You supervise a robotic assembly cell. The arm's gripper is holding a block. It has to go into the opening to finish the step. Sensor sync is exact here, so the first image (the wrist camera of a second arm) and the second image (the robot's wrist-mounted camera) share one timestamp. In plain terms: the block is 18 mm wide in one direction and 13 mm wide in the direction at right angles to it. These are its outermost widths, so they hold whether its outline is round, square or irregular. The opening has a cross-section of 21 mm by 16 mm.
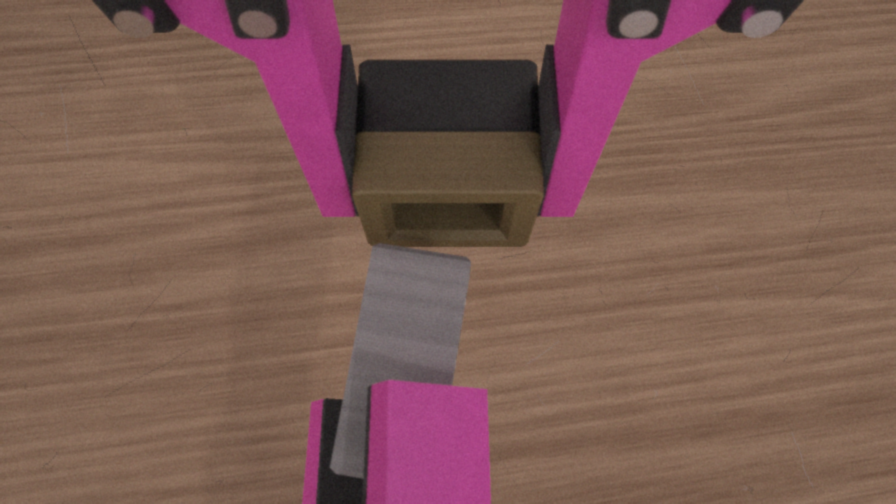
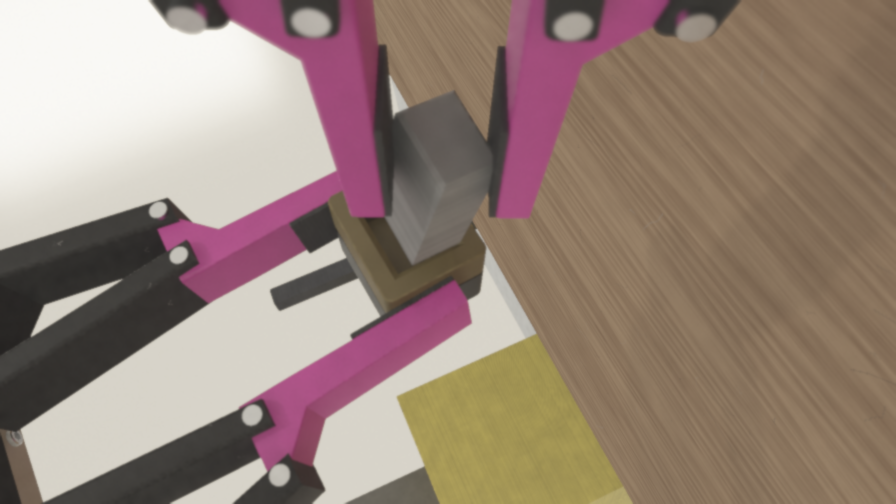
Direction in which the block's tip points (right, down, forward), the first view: [0.16, -0.96, 0.21]
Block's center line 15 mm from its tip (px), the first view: [410, 334]
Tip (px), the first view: [424, 256]
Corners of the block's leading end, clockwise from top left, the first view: [379, 243], [466, 256], [465, 268], [385, 256]
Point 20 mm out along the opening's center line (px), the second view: [401, 180]
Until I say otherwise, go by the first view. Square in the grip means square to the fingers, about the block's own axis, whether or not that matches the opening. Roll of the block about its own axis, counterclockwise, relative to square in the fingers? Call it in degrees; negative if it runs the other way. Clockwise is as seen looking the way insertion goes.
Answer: +30
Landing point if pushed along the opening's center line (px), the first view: [424, 224]
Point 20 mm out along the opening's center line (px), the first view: [447, 325]
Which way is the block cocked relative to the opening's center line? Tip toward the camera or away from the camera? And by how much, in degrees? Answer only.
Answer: Toward, 7 degrees
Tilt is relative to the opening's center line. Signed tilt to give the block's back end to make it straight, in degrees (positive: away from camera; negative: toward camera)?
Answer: -7°
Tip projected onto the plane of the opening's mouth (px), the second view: [418, 235]
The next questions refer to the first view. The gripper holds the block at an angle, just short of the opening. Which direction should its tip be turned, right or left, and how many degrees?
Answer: Left, 9 degrees
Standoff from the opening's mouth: 6 mm
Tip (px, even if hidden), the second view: [417, 223]
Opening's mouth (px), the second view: [405, 223]
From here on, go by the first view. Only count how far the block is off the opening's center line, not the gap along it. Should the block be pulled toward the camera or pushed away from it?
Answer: pulled
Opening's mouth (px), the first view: [447, 223]
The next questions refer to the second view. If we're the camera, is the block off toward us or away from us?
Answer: toward us
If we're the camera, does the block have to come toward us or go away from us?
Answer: away from us
